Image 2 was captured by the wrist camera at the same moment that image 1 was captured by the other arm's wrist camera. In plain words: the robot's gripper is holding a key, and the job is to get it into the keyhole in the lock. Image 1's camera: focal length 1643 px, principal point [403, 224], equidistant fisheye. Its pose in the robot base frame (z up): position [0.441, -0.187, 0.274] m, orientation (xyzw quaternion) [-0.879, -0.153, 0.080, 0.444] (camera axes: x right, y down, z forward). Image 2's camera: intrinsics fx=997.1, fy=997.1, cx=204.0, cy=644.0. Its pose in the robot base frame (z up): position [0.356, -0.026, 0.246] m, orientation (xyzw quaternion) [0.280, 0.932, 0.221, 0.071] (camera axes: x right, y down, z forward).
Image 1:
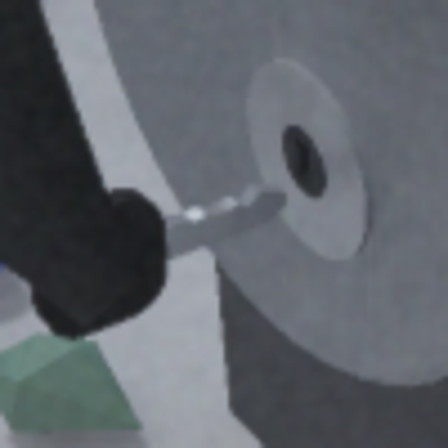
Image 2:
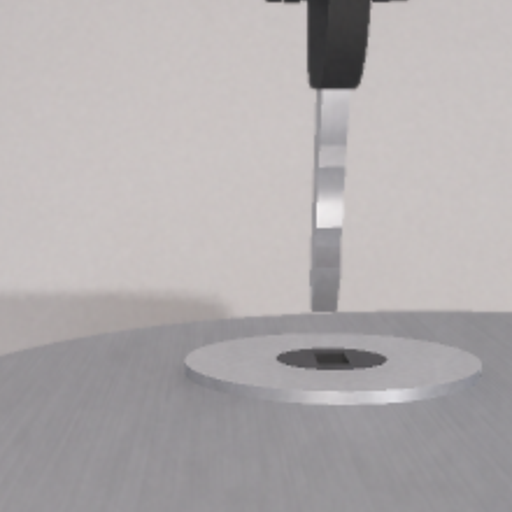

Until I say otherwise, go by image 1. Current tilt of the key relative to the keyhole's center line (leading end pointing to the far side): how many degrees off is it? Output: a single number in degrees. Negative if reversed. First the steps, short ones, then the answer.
Leading end at [282, 194]
20 mm back along its center line: [167, 237]
If it were straight, that would be at [167, 243]
The difference has a component of 2.0 px to the near side
At about 2.47 px/mm, that's 2.0 / 2.47 = 0.8 mm
Its tail end leans asin(0.8 / 20) = 2° that way, so its leading end points to the far side
Final answer: 2
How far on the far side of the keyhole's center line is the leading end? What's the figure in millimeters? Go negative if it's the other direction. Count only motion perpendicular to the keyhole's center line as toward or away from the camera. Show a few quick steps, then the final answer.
Image 1: leading end at [282, 194], keyhole at [303, 161]
Image 2: leading end at [323, 310], keyhole at [331, 358]
Let g be the gap along the axis, d the offset away from image 1's camera, and s the offset downward in image 1
s ≈ 3.3 mm
In image 1 it looks 4.9 mm out along the axis: 0.9 g + 0.45 d = 4.9
In image 2 it looks -1.1 mm across the axis (right is positive): 0.7 d - 0.72 s = -1.1
Solving: g = 4.5 mm, d = 1.8 mm
Final answer: 1.8
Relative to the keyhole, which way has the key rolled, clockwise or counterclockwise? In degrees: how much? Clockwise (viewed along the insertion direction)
counterclockwise, 1 degree
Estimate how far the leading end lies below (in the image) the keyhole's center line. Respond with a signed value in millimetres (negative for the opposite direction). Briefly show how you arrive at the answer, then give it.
Leading end at [282, 194], keyhole at [303, 161]
Gap along the axis ≈ 4.5 mm
Pushed straight in, it lands at [307, 184]
Its miss has a component of 21.9 px toward the bottom of the picture
Scale that way ≈ 6.63 px/mm
Offset = 21.9 / 6.63 = 3.3 mm
Final answer: 3.3
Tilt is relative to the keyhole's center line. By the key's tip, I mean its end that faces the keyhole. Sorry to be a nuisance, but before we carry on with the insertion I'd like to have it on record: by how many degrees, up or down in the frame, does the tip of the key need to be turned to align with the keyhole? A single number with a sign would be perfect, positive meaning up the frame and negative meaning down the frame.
+2°
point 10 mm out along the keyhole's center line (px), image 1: [247, 185]
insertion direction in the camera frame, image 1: [0.80, -0.36, 0.48]
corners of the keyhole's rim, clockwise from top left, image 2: [312, 352], [343, 352], [350, 364], [318, 365]
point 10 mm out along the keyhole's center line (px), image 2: [336, 260]
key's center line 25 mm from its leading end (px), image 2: [334, 44]
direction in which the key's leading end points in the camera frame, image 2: [0.02, 0.87, 0.50]
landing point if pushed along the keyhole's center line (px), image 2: [321, 352]
